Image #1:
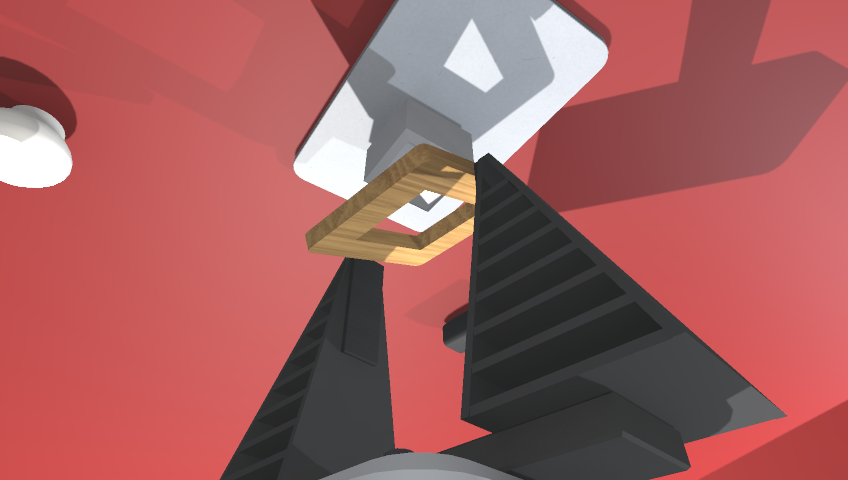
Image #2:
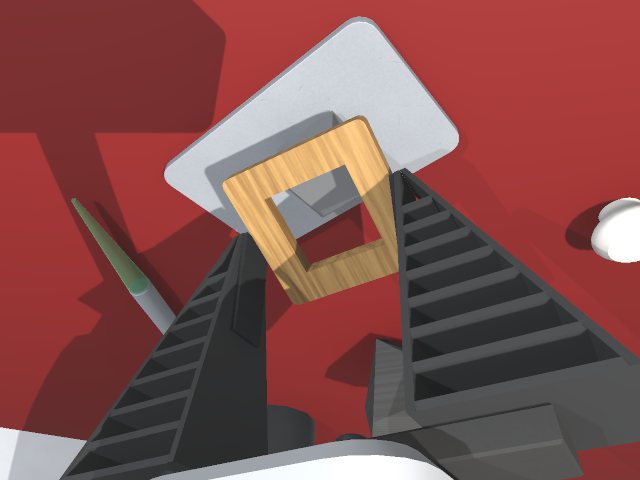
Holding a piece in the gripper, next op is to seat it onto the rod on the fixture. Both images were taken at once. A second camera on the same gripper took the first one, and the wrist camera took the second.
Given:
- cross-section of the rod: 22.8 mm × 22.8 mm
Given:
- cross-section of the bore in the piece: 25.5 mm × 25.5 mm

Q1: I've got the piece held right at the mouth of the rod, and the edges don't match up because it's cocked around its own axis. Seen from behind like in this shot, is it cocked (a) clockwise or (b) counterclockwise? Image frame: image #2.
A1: a

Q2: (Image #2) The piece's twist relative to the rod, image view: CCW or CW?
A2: CW

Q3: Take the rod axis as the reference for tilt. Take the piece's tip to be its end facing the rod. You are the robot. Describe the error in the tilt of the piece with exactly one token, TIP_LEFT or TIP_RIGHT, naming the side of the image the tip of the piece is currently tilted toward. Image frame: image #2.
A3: TIP_RIGHT

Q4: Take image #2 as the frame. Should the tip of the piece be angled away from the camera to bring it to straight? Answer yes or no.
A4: no

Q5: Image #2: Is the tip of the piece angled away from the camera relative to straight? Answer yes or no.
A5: yes

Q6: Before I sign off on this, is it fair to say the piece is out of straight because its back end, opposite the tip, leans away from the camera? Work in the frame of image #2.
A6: No
